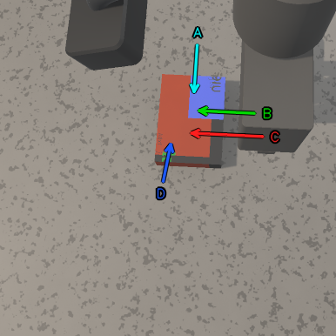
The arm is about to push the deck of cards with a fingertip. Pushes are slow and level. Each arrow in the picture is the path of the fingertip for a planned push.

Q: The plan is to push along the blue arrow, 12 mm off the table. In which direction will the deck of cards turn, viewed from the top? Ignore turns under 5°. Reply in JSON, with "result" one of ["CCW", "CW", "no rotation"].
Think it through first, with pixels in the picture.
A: The push goes from (163, 181) to (170, 144).
In the picture, it goes mostly up.
The center of mass is at (191, 121).
The push's line passes left of the center of mass.
Pushing up, left of the center of mass, turns it clockwise.
Answer: {"result": "CW"}
